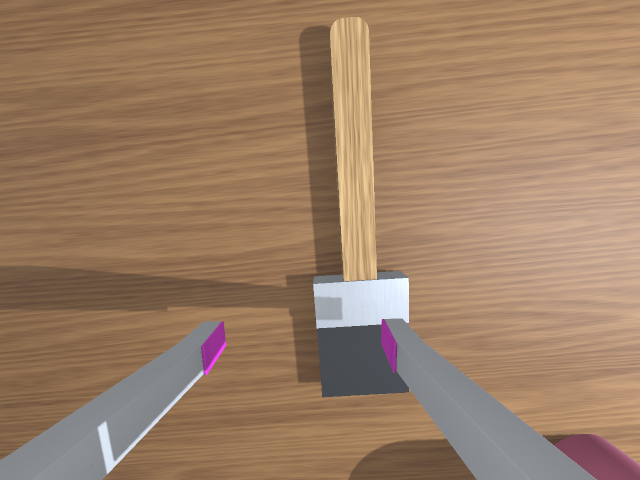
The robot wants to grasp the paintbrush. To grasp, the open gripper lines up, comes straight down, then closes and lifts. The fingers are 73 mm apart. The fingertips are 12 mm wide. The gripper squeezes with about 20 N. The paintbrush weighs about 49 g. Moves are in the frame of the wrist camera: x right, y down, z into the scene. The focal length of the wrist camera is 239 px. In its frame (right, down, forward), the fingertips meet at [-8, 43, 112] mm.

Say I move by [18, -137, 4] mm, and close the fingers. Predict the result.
It's held firmly, and lifts cleanly.

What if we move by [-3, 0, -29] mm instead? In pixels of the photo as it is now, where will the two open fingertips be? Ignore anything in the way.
[182, 366] and [394, 363]

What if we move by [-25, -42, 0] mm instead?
[171, 245] and [327, 242]

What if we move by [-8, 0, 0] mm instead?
[207, 333] and [363, 331]

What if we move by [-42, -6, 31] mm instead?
[174, 302] and [296, 300]

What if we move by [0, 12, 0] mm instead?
[225, 358] and [381, 356]

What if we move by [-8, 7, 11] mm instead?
[217, 339] and [359, 337]

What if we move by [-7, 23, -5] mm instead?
[206, 389] and [369, 387]
